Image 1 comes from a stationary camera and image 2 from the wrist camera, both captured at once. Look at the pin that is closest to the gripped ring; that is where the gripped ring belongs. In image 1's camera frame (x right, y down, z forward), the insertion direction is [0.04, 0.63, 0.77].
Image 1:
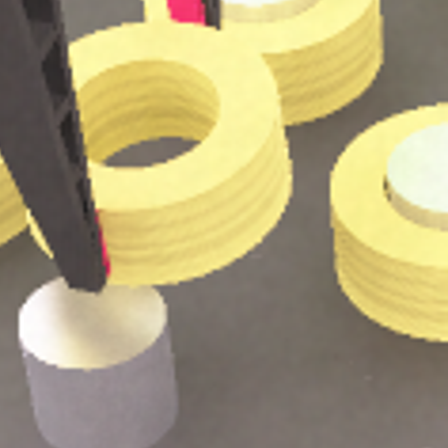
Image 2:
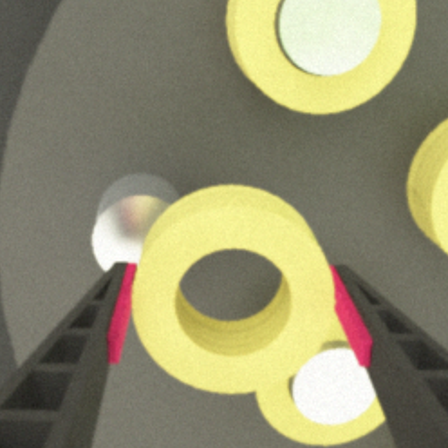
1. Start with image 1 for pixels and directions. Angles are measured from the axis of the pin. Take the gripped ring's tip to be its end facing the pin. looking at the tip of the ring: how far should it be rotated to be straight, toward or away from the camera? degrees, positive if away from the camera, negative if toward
-3.5°
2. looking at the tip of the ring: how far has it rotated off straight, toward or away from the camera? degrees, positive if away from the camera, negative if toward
+3.5°
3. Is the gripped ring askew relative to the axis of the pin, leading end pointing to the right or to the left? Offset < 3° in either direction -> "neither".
right
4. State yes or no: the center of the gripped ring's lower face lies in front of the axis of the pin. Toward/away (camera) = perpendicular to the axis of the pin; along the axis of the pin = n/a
no
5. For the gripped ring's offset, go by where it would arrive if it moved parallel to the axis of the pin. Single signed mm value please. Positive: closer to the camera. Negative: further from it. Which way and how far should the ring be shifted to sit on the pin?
17.3
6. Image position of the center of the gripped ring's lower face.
(159, 190)
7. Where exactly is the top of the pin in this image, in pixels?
(92, 318)
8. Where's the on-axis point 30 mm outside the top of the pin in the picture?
(68, 177)
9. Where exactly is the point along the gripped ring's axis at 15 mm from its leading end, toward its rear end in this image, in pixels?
(143, 123)
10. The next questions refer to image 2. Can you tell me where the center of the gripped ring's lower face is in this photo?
(229, 273)
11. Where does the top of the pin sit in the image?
(141, 241)
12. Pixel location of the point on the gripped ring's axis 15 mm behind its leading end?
(232, 299)
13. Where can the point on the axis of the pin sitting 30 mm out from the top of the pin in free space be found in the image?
(141, 293)
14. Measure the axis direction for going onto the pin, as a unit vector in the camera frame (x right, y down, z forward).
[-0.08, -0.29, 0.95]
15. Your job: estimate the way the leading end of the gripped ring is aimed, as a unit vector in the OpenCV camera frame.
[0.00, -0.26, 0.97]
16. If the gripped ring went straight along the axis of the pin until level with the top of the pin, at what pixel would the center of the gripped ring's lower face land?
(224, 255)
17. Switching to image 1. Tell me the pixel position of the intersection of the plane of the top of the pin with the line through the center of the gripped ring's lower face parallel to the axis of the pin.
(166, 241)
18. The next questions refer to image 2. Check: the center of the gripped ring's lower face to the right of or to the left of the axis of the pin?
right
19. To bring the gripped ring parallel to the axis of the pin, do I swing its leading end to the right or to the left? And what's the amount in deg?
left, 4.7°
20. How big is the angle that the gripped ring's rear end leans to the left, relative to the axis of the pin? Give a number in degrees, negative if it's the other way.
4.7
